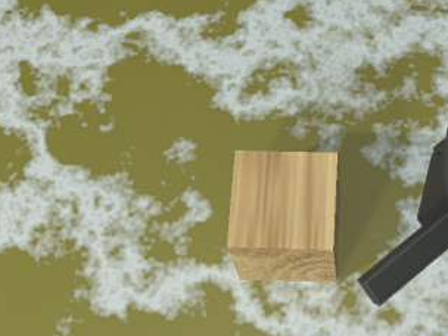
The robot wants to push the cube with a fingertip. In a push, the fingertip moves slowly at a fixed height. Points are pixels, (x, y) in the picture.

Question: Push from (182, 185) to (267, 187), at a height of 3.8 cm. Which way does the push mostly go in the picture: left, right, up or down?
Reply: right

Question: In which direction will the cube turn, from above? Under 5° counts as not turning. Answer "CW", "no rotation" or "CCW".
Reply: CW
